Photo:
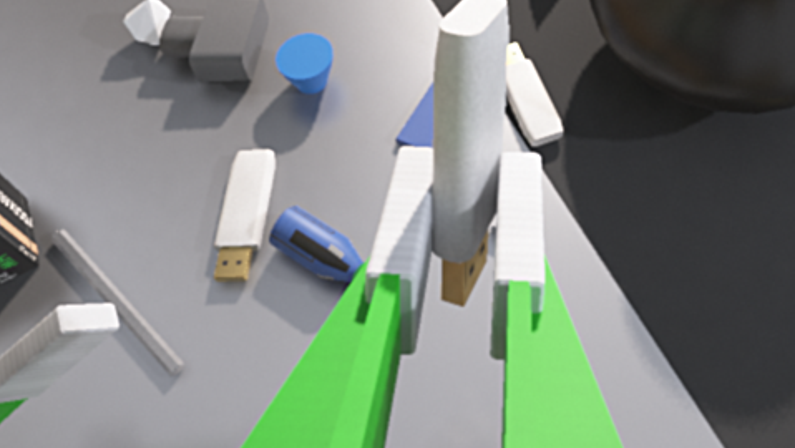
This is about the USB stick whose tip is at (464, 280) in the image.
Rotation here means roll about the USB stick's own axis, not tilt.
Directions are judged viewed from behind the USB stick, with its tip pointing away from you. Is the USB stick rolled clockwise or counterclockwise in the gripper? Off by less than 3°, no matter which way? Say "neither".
Clockwise
